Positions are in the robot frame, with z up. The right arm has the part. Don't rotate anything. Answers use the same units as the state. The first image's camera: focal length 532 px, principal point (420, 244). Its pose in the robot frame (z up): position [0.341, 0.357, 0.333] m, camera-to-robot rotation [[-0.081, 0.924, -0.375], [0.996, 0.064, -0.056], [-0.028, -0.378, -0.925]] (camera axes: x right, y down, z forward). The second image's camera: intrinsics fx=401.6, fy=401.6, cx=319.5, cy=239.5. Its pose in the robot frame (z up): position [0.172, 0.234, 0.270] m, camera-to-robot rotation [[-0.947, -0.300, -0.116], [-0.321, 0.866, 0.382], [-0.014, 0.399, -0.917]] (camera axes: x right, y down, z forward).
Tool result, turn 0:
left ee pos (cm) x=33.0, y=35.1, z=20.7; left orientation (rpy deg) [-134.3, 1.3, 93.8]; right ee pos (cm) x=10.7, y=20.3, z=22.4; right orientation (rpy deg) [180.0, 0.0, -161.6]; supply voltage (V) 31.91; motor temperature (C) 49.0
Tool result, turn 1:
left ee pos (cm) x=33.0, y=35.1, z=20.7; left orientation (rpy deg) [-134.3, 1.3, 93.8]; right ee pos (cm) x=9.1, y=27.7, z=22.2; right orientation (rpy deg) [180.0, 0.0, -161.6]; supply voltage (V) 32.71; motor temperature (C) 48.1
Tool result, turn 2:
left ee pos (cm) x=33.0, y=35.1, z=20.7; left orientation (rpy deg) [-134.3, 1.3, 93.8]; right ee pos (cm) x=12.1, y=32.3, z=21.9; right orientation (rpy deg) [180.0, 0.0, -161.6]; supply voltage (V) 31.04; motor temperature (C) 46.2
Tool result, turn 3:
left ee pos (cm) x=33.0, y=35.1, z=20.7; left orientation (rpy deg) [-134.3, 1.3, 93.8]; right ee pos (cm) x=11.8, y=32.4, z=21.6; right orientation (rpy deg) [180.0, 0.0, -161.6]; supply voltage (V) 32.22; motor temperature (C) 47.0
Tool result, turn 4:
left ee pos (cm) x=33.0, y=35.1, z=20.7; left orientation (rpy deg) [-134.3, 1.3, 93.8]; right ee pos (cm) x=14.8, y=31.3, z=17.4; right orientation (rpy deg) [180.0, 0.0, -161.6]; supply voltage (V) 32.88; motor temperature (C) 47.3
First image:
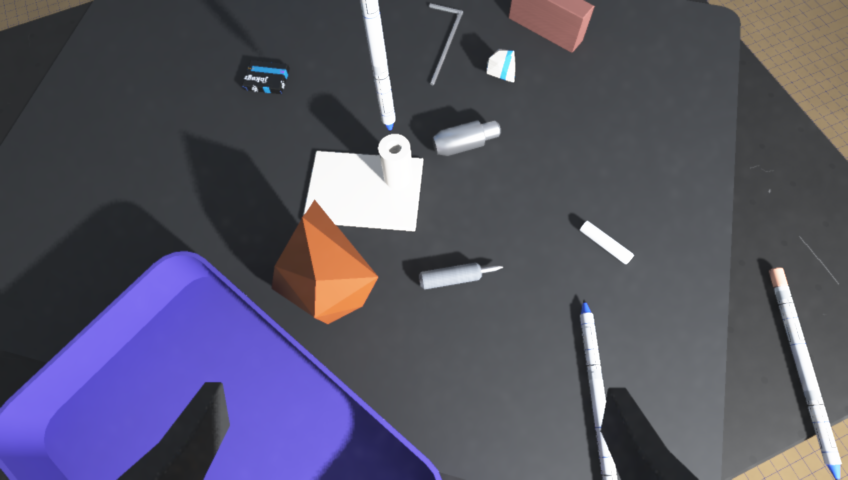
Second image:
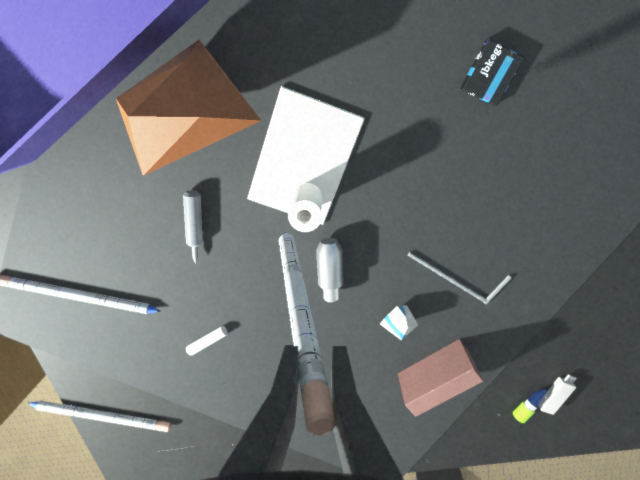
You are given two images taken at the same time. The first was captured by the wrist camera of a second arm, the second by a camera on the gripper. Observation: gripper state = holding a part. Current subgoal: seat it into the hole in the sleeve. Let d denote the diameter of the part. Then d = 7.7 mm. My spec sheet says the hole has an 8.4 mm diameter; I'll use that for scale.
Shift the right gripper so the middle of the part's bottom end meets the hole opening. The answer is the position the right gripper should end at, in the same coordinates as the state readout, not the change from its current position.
x=13.9, y=31.2, z=14.3
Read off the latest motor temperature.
47.3 C
